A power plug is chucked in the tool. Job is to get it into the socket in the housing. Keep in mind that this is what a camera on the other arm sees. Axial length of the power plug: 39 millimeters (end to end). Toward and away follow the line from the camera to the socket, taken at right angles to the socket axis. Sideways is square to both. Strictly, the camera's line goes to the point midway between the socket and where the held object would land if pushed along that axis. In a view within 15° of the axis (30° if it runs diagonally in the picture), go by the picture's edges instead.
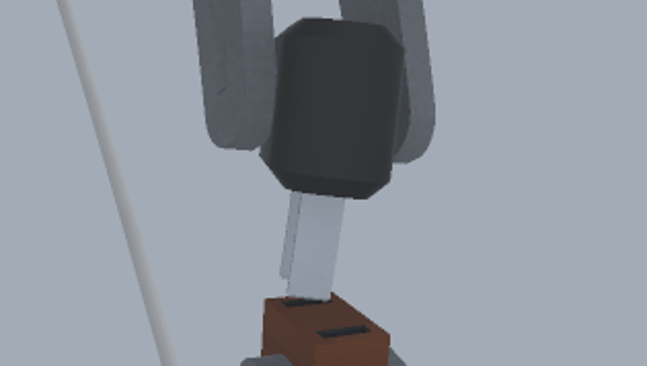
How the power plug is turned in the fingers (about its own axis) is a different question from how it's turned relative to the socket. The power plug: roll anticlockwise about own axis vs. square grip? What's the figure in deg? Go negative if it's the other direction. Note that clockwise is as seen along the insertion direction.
-24
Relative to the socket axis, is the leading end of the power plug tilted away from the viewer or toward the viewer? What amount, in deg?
Toward, 7°
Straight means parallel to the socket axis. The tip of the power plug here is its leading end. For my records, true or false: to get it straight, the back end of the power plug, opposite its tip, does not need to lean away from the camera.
True
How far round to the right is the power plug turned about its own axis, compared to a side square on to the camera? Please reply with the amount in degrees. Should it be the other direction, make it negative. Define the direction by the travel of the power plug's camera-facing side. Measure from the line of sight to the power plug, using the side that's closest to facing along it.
8
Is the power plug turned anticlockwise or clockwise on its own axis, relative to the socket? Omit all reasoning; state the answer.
Clockwise
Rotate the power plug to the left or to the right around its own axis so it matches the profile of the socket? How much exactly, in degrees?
Right, 18°
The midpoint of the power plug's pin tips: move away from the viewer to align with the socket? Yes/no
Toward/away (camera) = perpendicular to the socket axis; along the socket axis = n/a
No
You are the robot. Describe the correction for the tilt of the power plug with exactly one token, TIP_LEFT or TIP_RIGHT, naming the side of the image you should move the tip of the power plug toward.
TIP_RIGHT
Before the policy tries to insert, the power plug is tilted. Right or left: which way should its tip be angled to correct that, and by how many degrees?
Right, 6 degrees
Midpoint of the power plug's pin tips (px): (303, 288)
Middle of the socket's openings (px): (324, 316)
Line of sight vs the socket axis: 70°
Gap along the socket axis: 1.2 mm
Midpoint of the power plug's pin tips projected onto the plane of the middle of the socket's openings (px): (302, 296)
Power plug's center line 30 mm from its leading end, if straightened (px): (309, 88)
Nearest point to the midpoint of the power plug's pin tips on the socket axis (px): (325, 308)
